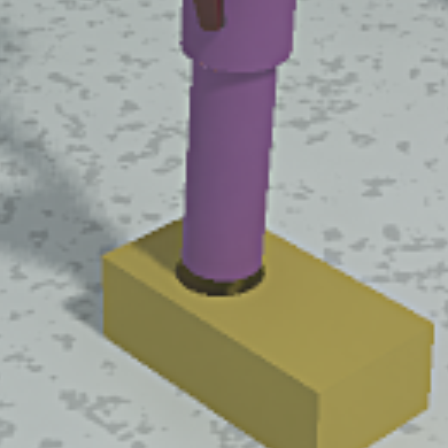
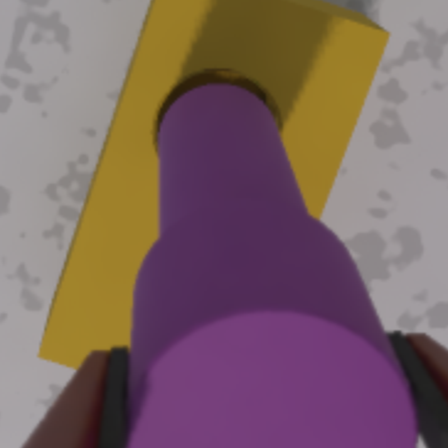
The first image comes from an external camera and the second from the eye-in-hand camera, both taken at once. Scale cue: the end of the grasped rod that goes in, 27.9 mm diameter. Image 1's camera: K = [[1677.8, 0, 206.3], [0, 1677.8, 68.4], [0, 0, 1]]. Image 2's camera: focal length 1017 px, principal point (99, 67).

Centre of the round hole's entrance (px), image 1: (220, 270)
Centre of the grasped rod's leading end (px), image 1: (221, 257)
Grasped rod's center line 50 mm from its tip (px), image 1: (230, 131)
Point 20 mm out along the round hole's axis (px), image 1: (220, 221)
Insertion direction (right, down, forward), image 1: [0.00, 0.89, 0.45]
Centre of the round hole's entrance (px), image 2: (217, 131)
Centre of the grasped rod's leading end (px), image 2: (218, 140)
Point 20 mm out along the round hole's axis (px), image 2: (222, 154)
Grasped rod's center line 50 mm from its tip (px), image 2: (233, 224)
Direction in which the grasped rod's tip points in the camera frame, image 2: [0.06, -0.25, 0.97]
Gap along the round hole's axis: 6 mm
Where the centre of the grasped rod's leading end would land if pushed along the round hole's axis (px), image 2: (216, 134)
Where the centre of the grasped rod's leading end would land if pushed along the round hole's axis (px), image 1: (221, 271)
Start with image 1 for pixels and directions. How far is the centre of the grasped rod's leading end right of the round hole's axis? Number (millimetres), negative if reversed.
1
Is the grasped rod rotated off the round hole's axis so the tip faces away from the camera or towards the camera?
Away
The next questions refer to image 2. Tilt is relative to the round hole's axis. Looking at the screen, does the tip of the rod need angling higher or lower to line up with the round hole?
Lower
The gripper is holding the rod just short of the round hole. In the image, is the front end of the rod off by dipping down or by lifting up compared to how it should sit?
up
